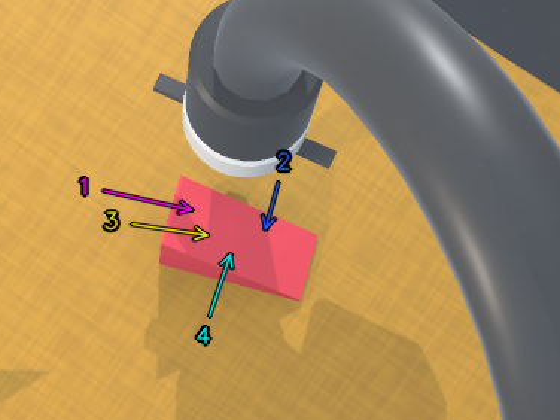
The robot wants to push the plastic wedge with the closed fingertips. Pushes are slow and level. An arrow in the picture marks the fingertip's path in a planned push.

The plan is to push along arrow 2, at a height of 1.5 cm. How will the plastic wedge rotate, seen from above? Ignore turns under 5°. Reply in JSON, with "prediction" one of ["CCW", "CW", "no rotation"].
{"prediction": "CW"}
